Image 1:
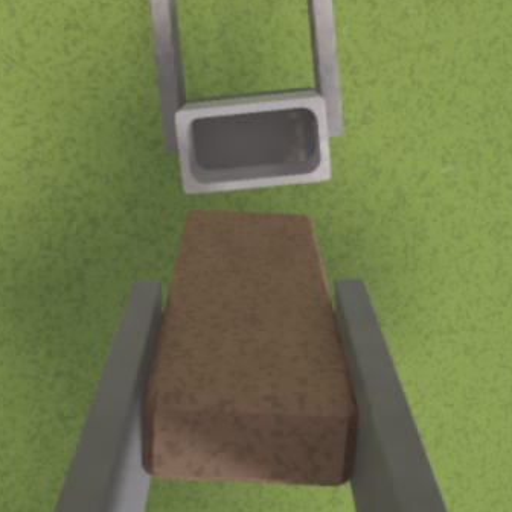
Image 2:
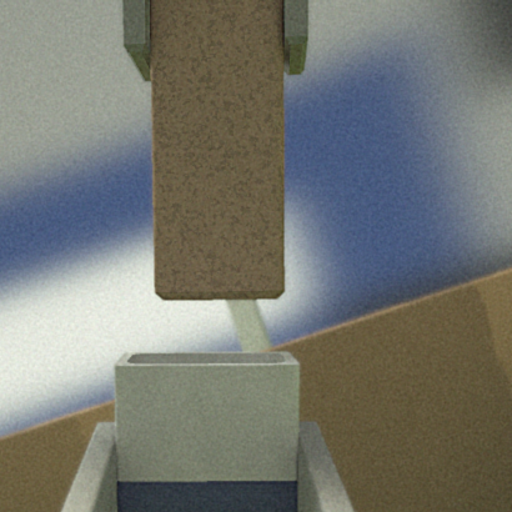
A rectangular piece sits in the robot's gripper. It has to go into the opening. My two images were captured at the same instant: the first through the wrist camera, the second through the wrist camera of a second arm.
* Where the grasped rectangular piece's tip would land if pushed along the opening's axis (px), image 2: (220, 346)
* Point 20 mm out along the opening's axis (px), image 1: (252, 165)

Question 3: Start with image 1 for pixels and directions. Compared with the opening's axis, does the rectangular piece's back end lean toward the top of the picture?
No

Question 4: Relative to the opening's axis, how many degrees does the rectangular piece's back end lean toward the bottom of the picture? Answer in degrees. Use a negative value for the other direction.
4
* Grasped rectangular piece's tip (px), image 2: (220, 300)
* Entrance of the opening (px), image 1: (253, 146)

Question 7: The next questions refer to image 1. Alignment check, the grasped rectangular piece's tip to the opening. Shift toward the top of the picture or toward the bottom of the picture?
Up

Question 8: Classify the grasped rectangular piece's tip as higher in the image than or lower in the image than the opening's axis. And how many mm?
13 mm lower
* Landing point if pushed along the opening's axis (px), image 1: (248, 227)
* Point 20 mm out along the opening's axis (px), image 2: (205, 205)

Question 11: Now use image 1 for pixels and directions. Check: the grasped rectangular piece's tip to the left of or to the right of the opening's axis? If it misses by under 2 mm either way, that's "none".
none

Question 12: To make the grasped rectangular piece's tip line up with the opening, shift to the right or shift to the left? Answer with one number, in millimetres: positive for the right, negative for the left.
1

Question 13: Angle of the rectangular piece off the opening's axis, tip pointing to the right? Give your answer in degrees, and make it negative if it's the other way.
-1

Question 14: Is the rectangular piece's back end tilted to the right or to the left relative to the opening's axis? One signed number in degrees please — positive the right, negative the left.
1

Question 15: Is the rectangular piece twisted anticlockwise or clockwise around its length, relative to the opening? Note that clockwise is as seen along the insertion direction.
Clockwise

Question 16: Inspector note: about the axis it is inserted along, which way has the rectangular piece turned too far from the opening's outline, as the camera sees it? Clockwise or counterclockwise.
clockwise
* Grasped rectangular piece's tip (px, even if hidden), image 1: (247, 238)
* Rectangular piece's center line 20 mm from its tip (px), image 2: (219, 164)

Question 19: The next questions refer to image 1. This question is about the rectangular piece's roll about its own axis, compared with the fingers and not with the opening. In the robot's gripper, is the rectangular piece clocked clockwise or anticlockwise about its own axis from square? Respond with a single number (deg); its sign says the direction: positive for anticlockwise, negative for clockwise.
-3
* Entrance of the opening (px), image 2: (206, 358)
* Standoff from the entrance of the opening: 7 mm
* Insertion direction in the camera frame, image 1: [0.03, -0.23, 0.97]

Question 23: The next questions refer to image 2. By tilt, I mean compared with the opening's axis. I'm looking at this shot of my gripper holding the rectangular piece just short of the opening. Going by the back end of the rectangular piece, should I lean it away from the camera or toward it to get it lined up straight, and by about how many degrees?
Toward the camera, 4°

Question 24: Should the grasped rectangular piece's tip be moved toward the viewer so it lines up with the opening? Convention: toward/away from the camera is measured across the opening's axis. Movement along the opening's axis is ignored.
Yes
